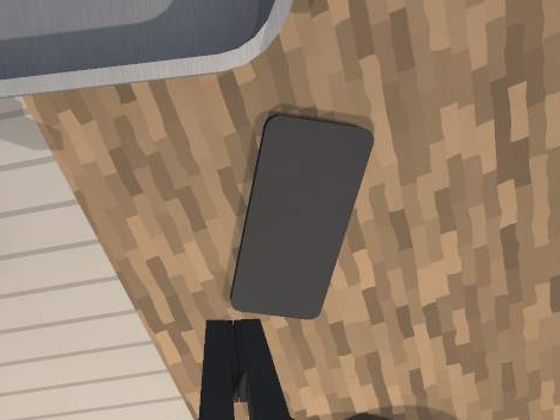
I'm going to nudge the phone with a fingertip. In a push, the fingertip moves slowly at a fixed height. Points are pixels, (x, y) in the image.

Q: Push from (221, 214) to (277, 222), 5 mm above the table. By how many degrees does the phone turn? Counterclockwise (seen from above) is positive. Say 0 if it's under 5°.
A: 0
